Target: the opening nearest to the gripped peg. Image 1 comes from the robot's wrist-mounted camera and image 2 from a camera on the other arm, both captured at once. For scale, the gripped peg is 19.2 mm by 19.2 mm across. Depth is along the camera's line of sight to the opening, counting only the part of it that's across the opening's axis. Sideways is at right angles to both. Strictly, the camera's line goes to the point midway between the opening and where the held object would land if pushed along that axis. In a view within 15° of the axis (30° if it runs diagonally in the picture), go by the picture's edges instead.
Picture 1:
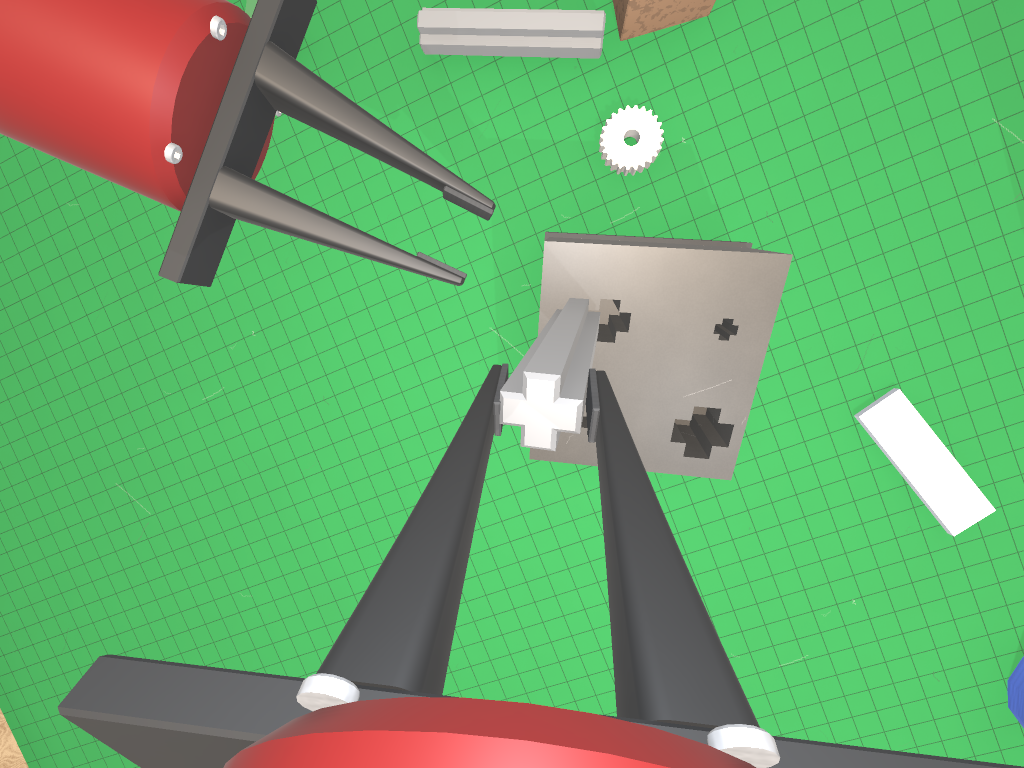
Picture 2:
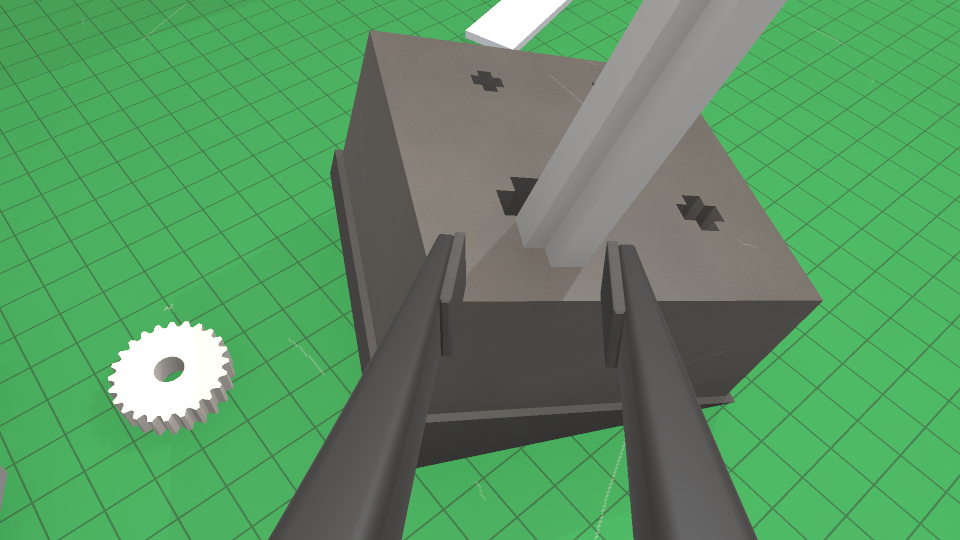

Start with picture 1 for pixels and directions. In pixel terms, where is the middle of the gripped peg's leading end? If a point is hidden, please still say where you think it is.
[577, 319]
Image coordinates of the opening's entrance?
[607, 321]
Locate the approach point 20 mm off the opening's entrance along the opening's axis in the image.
[611, 331]
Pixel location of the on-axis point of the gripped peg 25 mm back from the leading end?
[572, 332]
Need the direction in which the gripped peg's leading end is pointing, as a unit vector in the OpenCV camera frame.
[0.23, -0.35, 0.91]
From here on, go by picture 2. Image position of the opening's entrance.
[535, 204]
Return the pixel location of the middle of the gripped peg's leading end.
[553, 236]
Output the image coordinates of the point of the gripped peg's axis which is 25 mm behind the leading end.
[600, 167]
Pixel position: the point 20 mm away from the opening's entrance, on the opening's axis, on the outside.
[565, 144]
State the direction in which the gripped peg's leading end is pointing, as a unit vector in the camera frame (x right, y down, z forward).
[-0.32, 0.56, 0.76]
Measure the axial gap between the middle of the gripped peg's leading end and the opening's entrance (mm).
2.5
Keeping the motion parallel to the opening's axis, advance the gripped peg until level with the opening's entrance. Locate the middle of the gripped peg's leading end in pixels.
[550, 243]
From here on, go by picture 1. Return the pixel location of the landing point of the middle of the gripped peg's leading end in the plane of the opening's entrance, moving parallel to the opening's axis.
[577, 318]
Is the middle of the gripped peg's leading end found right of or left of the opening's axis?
left
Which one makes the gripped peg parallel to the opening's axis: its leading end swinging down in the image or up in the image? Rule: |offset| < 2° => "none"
none
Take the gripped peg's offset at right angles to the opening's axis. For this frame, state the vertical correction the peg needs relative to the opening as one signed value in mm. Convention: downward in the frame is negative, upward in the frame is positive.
-1.0 mm
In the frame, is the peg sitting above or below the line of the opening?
Above
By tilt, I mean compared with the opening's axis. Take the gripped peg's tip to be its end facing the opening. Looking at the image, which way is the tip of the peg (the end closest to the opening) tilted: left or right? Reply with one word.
right
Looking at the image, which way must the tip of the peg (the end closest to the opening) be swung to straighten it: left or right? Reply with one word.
left
